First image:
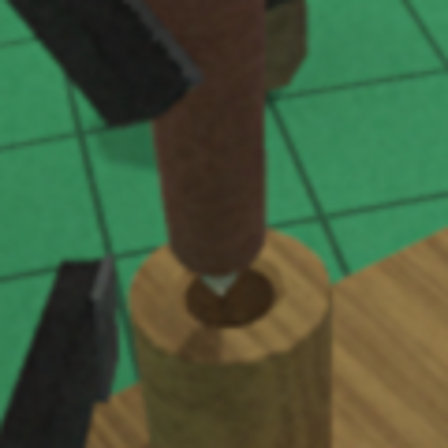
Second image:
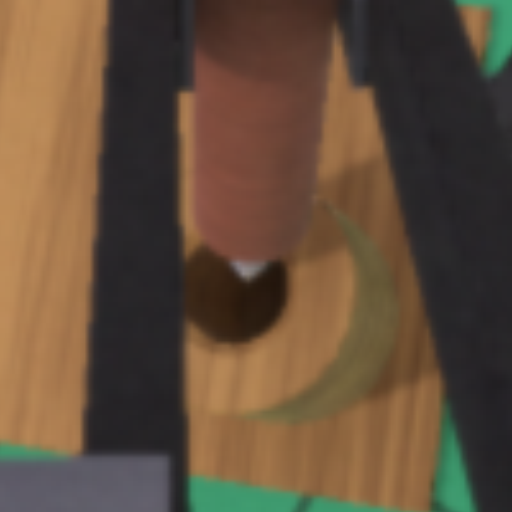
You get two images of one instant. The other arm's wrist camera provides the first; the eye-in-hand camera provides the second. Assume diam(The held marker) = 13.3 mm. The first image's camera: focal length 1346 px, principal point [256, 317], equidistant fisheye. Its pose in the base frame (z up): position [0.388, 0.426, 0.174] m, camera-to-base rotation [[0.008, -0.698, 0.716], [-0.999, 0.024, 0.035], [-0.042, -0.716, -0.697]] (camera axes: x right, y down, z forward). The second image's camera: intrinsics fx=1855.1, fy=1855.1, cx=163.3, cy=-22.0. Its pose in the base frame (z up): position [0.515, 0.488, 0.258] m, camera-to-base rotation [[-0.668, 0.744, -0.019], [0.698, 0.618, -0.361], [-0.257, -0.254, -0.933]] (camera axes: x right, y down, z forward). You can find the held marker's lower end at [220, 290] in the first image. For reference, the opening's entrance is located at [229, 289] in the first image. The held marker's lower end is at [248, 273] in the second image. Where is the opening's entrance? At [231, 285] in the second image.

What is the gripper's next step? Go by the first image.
Swing the held marker's tail end 22 deg to the far side, pivoting on its leading end. Move the held marker 1.3 mm right and 2.6 mm to the far side. Then guide it straight in.
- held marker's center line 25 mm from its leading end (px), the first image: [214, 207]
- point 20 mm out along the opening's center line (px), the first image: [221, 183]
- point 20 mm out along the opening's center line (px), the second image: [190, 267]
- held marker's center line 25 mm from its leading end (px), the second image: [254, 180]
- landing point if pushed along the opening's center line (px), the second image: [252, 275]
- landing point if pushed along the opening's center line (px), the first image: [221, 302]
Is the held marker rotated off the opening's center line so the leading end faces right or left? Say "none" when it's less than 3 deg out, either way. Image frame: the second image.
left
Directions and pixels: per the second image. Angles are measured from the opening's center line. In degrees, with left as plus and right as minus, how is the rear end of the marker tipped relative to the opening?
-13°
